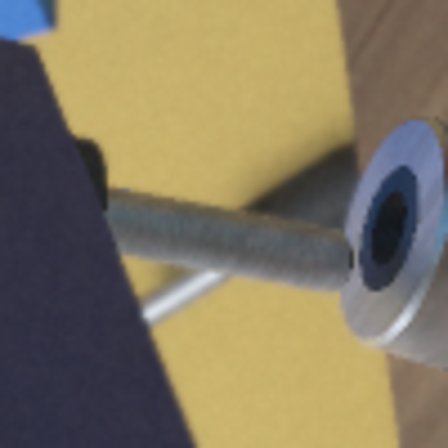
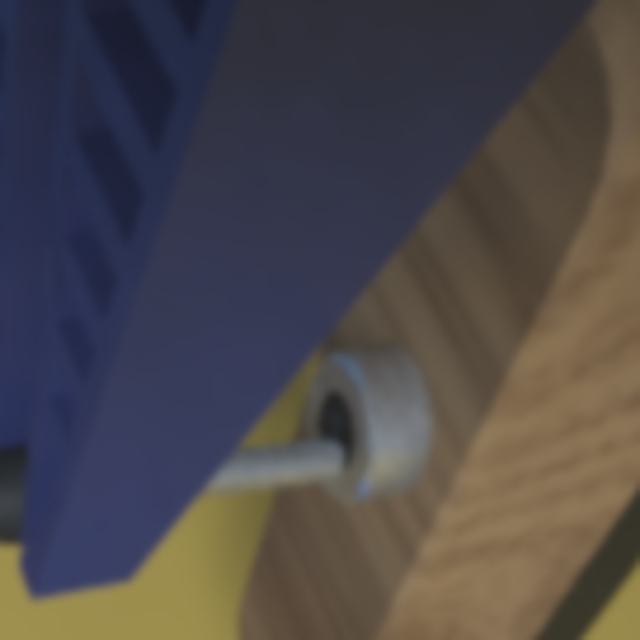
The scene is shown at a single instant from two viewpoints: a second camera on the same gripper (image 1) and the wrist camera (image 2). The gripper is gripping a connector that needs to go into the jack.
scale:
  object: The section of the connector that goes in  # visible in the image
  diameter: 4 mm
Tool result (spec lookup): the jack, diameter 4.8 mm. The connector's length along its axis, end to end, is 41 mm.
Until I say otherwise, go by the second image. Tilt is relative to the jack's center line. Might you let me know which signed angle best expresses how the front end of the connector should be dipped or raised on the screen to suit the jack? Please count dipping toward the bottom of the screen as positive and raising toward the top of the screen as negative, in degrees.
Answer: -6°

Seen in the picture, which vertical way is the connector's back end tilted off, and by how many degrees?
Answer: Up, 6°

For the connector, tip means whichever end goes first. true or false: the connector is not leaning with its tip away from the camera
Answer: false

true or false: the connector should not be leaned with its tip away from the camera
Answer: true

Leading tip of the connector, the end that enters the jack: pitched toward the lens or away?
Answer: Away

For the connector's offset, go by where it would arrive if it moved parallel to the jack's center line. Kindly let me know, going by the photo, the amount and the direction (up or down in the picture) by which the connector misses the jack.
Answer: Down, 2.6 mm

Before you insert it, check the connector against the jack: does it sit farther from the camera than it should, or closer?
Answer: Closer

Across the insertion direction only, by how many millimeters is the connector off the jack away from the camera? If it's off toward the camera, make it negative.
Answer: -2.5 mm

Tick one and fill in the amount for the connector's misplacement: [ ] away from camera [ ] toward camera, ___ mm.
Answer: Toward camera, 2.5 mm
